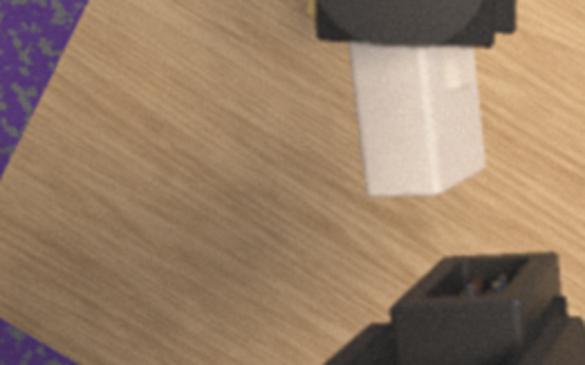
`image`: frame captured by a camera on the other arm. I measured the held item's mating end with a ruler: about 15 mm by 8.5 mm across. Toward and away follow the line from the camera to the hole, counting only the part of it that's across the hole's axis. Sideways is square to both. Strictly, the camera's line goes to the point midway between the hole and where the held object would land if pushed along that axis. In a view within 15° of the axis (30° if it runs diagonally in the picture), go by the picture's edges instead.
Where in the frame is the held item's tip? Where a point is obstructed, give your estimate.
[429, 182]
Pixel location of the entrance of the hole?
[479, 276]
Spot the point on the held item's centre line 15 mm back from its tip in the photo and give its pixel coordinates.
[414, 55]
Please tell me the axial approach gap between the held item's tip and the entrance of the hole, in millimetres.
11.7 mm
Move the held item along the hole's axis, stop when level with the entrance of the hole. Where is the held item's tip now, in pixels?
[439, 277]
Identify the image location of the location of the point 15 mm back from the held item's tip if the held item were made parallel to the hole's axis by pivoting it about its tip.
[415, 55]
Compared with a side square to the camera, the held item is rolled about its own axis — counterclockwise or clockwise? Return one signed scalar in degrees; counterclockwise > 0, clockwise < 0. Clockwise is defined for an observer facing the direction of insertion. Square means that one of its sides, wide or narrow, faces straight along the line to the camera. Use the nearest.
-23.5
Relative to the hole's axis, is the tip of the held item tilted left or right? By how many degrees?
Right, 0.3°
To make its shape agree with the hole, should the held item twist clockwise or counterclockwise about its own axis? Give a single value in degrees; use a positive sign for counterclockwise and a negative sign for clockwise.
5.8
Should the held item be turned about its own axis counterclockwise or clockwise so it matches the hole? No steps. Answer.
Counterclockwise
